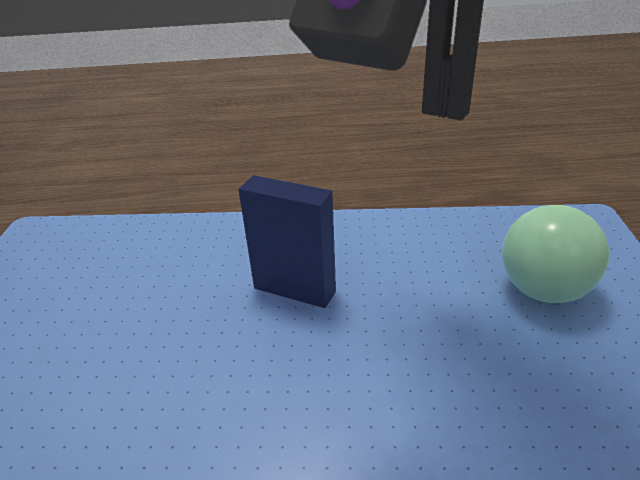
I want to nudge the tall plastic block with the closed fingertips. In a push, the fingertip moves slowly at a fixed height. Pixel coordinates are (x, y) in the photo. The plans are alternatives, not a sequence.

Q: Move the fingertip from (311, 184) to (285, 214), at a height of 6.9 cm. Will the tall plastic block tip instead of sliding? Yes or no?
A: Yes

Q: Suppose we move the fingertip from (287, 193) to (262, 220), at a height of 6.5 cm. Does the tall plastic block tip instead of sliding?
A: Yes

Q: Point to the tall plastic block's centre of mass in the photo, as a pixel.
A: (290, 243)

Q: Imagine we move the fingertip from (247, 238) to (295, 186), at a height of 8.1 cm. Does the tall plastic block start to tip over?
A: Yes.

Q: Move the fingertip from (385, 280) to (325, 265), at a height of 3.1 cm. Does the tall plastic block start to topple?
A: No

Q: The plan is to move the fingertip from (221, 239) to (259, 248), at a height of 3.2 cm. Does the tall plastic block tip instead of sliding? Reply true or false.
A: false
